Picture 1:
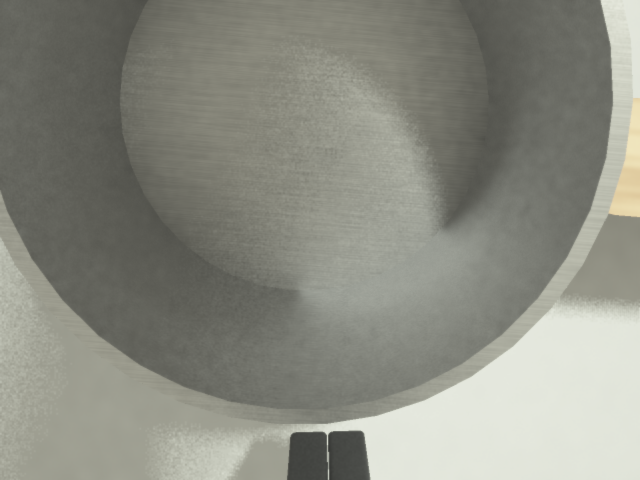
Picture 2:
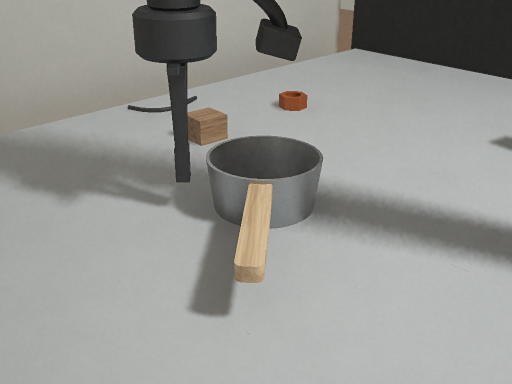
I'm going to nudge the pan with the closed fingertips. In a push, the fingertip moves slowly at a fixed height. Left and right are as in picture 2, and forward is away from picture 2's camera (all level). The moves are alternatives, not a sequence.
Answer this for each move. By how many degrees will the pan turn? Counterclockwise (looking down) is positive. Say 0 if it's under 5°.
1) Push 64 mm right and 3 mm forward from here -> -8
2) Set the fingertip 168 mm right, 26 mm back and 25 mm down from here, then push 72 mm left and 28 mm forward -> 20
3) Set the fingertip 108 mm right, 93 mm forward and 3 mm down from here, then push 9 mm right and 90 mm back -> -30
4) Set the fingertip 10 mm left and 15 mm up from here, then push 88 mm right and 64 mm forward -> -37
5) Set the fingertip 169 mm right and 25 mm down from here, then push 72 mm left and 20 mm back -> -9
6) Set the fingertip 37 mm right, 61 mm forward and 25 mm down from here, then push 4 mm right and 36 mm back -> 16
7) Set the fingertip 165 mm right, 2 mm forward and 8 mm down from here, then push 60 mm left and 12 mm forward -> 16
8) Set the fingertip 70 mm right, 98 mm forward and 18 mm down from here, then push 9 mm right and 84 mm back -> 0
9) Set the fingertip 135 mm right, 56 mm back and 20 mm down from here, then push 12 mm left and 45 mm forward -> 22
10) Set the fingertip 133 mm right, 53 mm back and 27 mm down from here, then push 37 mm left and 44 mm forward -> 12
